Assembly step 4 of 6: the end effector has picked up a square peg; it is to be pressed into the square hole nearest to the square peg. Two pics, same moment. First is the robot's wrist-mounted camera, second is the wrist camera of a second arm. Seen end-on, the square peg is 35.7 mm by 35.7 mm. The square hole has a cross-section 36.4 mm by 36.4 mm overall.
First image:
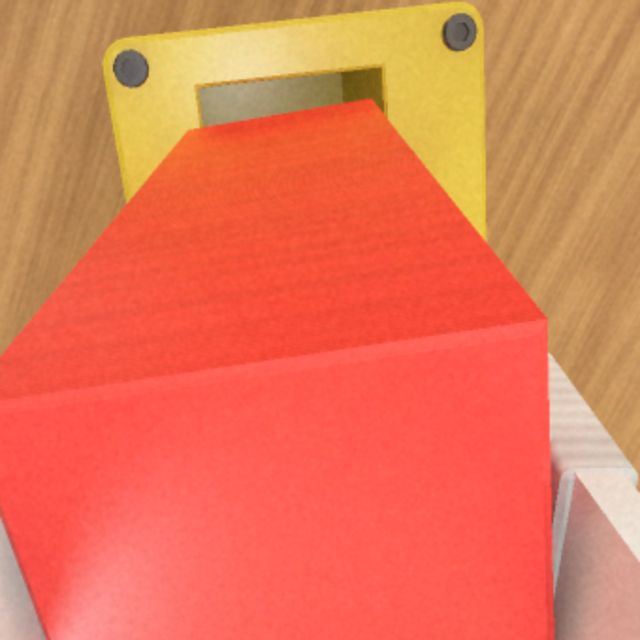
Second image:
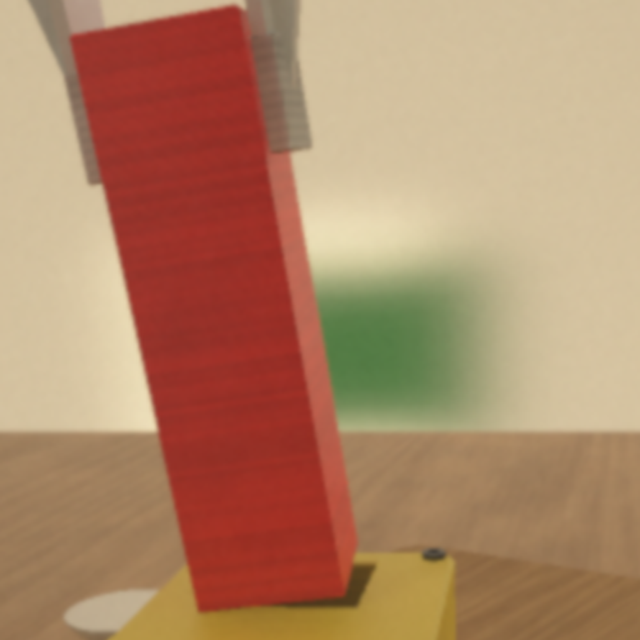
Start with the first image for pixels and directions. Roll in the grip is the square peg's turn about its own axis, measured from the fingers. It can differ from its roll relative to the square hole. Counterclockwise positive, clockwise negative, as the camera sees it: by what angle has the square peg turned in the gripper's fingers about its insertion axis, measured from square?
9°
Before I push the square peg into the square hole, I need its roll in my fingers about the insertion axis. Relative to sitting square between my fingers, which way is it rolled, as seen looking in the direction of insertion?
Counterclockwise
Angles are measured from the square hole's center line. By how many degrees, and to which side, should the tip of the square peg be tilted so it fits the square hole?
6° to the left
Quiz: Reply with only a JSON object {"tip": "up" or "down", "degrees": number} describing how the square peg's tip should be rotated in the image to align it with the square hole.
{"tip": "down", "degrees": 5}
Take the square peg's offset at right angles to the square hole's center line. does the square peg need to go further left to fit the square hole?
no
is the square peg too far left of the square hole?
yes
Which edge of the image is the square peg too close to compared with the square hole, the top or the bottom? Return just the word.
bottom
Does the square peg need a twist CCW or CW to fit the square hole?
It needs a 3° twist CW.
